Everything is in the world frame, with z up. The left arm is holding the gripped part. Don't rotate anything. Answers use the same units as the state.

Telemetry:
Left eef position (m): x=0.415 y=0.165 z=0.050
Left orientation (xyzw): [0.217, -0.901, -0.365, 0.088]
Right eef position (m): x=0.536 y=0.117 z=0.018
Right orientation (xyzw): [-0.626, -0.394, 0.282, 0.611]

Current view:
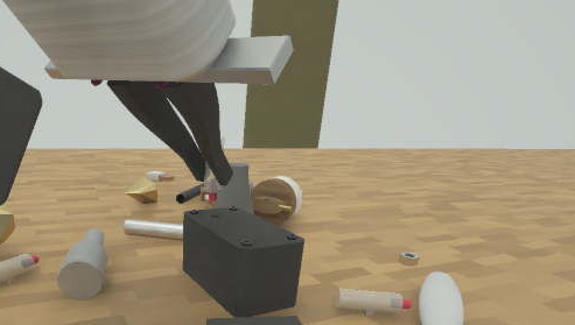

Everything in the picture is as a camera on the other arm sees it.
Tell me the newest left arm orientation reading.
[0.217, -0.901, -0.365, 0.088]
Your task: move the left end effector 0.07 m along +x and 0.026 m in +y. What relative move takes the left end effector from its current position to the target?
x=0.070 y=0.026 z=0.000
